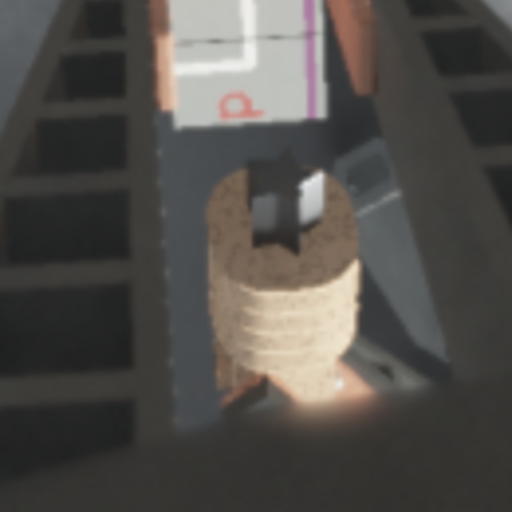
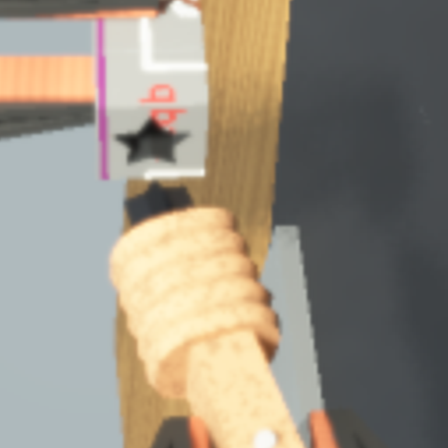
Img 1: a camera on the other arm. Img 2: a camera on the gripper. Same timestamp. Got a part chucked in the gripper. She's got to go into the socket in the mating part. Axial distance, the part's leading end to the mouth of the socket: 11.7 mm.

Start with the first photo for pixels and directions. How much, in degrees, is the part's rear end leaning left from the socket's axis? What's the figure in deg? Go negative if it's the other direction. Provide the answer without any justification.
2

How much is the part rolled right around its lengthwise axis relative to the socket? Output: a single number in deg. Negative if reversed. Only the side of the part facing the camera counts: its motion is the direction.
1

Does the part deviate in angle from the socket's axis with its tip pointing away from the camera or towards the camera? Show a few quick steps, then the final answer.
Tip at (282, 176)
30 mm back along its center line: (280, 344)
If it were straight, that would be at (291, 404)
The difference has a component of 52.0 px away from the camera
At about 6.65 px/mm, that's 52.0 / 6.65 = 7.8 mm
Its rear end leans asin(7.8 / 30) = 15° that way, so its tip points towards the camera
Answer: towards

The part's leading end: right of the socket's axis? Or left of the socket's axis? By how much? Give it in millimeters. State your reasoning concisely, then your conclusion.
Tip at (282, 176), socket at (243, 81)
Gap along the axis ≈ 11.7 mm
Pushed straight in, it lands at (278, 80)
Its miss has a component of 35.5 px right
Scale that way ≈ 9.71 px/mm
Offset = 35.5 / 9.71 = 3.7 mm
Answer: right, 3.7 mm

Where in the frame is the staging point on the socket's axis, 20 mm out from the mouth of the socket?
(250, 242)

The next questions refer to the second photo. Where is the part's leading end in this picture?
(153, 199)

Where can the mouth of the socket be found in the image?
(151, 143)

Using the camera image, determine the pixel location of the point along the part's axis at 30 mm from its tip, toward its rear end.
(236, 409)

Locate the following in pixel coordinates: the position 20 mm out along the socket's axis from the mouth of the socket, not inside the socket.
(158, 272)

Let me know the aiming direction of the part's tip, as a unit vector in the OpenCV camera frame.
[-0.28, -0.79, 0.55]

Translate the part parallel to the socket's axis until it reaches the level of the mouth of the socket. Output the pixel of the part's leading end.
(149, 125)
